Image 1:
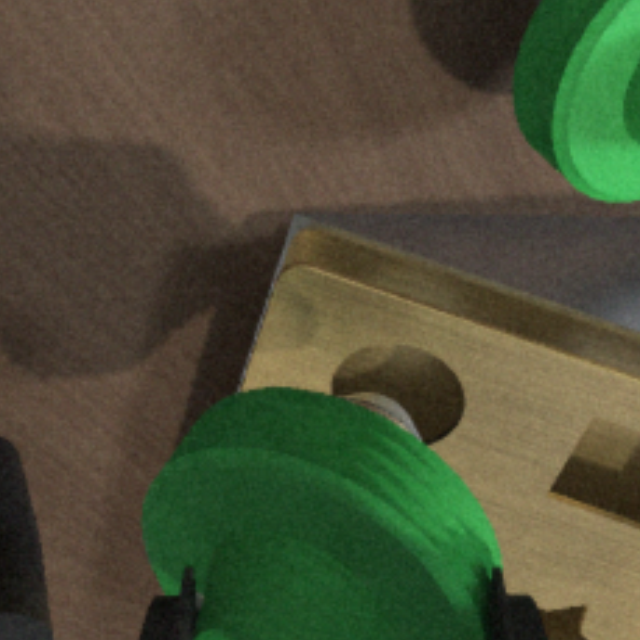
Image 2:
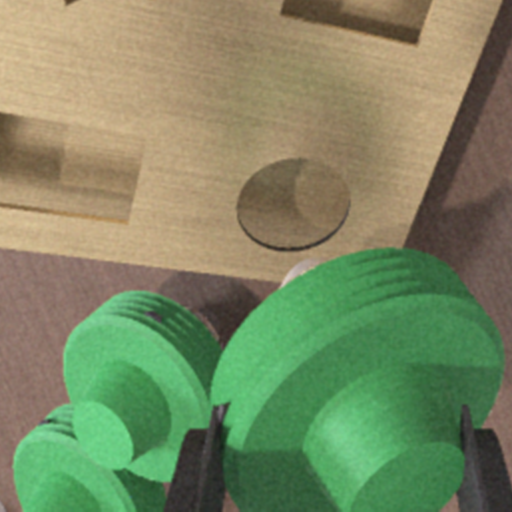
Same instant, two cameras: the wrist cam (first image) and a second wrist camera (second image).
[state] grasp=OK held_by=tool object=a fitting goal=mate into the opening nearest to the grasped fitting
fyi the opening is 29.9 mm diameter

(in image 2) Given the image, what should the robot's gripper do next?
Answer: Tilt the fitting's tail end 12 degrees left, pivoting on its tip. Move the fitting 2 mm left and 9 mm to the near side. Then guide it straight in.
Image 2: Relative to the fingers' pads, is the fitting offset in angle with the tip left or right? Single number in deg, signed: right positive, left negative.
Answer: -21
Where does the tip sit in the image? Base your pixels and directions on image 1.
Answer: (377, 422)
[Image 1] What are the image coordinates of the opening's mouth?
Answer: (396, 397)
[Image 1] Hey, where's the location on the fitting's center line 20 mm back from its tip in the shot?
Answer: (341, 503)
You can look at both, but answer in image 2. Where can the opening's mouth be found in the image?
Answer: (294, 206)
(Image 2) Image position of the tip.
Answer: (311, 281)
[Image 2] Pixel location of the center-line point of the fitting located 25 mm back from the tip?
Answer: (350, 364)
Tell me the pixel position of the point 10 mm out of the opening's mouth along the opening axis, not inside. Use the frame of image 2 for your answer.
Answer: (297, 232)
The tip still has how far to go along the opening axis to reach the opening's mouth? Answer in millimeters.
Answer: 17 mm
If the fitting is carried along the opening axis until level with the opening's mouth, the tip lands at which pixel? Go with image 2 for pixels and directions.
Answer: (304, 234)
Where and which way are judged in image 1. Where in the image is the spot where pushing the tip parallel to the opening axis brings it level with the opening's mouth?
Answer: (386, 363)
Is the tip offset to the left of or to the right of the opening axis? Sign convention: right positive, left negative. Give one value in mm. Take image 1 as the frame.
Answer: -3
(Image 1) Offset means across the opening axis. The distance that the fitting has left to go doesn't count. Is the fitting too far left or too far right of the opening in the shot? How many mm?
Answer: Left, 3 mm
